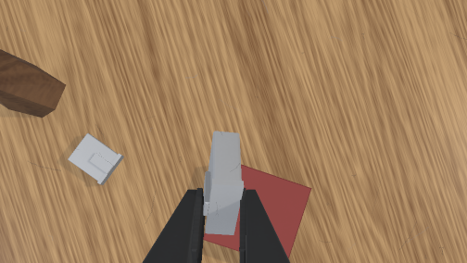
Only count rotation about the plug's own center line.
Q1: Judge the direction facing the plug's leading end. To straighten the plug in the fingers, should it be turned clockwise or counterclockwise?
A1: clockwise

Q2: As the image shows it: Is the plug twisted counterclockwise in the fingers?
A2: no
